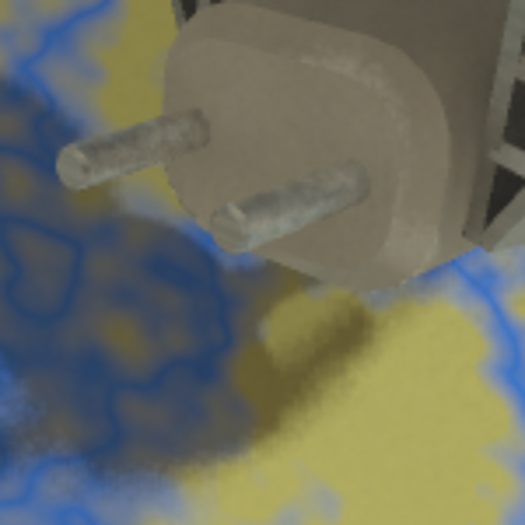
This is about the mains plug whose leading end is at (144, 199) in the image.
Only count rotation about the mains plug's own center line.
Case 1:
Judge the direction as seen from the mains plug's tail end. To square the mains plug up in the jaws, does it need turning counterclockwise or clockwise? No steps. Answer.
counterclockwise
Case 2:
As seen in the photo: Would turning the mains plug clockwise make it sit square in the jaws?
yes
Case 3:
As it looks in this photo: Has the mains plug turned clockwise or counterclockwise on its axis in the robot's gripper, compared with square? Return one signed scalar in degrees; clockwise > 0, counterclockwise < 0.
-7.7
